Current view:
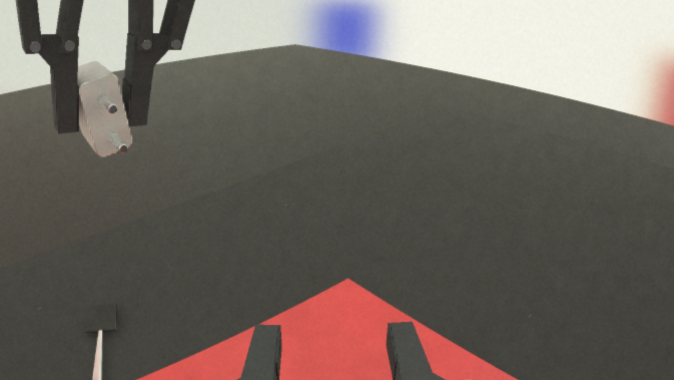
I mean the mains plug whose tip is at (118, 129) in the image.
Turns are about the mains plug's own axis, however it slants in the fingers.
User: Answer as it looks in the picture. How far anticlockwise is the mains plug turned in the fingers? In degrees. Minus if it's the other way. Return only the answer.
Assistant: 16

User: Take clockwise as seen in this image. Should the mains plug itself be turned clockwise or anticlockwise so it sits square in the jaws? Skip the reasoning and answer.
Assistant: Clockwise

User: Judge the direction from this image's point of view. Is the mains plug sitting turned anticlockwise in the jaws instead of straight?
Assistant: Yes

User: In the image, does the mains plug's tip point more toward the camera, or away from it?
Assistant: Toward

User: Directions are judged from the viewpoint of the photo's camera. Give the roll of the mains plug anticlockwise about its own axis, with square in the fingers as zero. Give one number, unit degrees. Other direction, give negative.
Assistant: 16
